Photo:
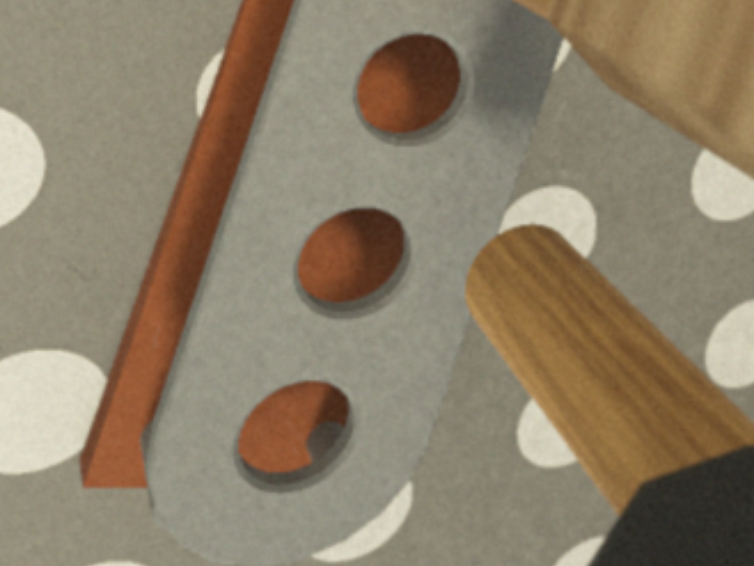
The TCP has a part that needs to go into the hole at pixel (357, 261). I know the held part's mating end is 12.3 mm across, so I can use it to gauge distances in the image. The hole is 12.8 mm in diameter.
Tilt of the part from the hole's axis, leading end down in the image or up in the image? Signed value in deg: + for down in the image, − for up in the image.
0

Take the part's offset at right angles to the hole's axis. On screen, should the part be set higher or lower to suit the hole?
lower

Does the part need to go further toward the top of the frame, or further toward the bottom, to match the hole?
Further toward the bottom

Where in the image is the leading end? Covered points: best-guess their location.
x=516, y=273

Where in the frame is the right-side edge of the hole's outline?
x=412, y=248

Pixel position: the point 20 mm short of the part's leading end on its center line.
x=591, y=359

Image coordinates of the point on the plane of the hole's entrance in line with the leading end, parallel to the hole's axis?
x=464, y=213

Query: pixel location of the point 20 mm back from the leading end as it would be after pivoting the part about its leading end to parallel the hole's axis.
x=593, y=360
